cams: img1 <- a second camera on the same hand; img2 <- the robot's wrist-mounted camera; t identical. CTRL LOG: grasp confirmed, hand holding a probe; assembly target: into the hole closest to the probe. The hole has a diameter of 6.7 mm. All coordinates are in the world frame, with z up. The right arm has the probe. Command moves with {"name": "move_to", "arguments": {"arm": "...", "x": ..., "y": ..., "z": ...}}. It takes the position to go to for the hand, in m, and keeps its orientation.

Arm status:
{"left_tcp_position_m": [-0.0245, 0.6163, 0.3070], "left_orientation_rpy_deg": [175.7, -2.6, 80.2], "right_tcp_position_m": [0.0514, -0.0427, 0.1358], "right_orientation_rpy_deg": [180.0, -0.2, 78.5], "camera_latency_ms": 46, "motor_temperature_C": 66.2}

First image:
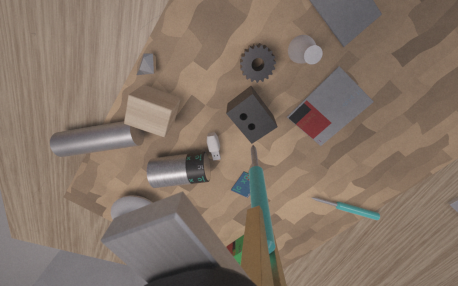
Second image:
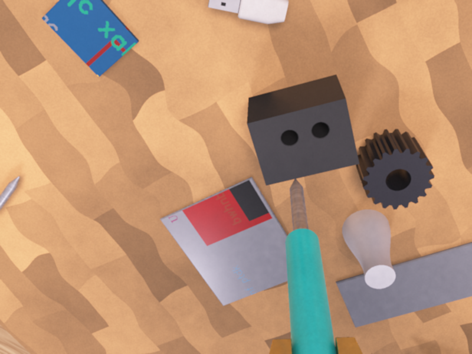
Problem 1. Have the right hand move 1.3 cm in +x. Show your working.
Now at [0.0514, -0.0427, 0.1358]
Move by [0.0130, 0.0000, 0.0000]
x: 0.0514 + 0.0130 = 0.0644
y: -0.0427 + 0.0000 = -0.0427
z: 0.1358 + 0.0000 = 0.1358
Final answer: {"name": "move_to", "arguments": {"arm": "right", "x": 0.0644, "y": -0.0427, "z": 0.1358}}
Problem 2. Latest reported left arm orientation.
[175.7, -2.6, 80.2]
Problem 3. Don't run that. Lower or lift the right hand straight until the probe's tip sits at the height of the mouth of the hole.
{"name": "move_to", "arguments": {"arm": "right", "x": 0.0514, "y": -0.0427, "z": 0.1018}}
